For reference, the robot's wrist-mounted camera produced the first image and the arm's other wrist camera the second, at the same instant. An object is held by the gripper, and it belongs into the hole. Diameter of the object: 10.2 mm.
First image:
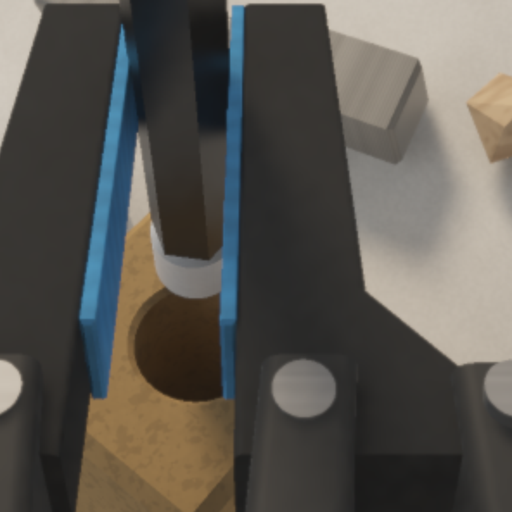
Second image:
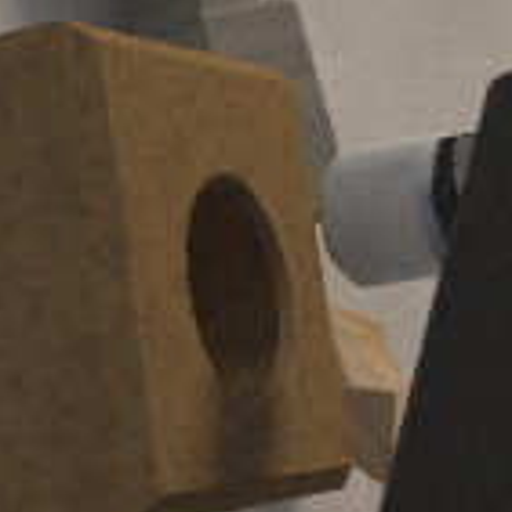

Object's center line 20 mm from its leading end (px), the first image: (189, 171)
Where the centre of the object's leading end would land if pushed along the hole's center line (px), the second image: (262, 239)
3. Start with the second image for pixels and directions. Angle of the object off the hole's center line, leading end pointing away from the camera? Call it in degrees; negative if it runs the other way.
5.0
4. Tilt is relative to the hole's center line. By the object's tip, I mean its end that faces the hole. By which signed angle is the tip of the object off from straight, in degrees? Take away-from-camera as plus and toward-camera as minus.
+5.0°
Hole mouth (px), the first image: (197, 338)
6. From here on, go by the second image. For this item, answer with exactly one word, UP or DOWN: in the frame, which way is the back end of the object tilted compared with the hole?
DOWN
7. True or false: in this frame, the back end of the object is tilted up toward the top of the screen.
False
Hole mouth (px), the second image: (241, 289)
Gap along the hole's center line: 6.6 mm
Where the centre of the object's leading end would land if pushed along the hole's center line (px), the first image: (200, 294)
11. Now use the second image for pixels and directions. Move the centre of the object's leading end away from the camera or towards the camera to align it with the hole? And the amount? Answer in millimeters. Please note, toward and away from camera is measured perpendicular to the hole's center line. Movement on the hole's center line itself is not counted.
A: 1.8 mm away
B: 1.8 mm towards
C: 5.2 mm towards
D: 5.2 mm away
C
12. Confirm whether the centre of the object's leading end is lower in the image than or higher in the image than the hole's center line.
Higher
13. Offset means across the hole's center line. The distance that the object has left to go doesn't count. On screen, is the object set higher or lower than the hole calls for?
higher
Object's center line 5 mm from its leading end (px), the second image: (408, 210)
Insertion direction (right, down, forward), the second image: [-0.95, 0.24, 0.19]
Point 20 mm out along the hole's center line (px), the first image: (190, 238)
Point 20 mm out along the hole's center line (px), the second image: (506, 231)
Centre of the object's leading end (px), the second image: (345, 220)
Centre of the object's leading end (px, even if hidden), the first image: (198, 263)
